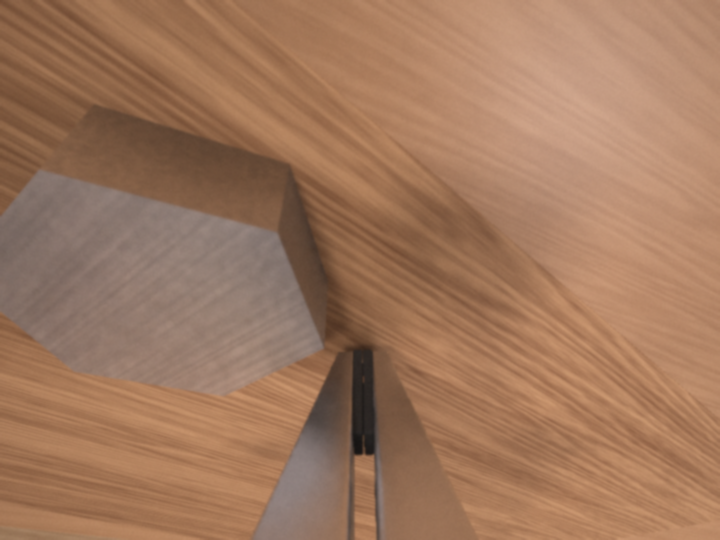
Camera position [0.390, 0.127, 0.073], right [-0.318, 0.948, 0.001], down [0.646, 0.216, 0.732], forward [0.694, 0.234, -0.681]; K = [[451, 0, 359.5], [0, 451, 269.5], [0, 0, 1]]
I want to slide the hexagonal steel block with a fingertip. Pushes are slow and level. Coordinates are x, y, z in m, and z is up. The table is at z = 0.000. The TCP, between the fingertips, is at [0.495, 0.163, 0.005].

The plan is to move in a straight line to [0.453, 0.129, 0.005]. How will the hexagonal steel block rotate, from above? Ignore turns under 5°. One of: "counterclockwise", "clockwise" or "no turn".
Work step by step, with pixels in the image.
The push goes from [363, 362] to [269, 230].
In the image, it goes mostly up.
The center of mass is at [171, 277]. Projected to the push's height, it's at [177, 261].
The push's line passes right of the center of mass.
Pushing up, right of the center of mass, turns it counterclockwise.
Answer: counterclockwise
